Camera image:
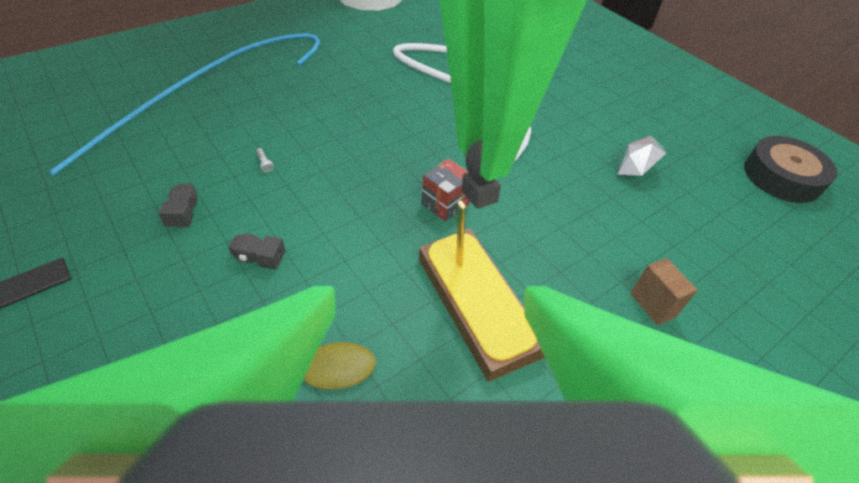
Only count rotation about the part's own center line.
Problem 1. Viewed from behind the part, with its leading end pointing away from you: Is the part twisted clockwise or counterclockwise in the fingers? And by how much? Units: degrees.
2 deg counterclockwise
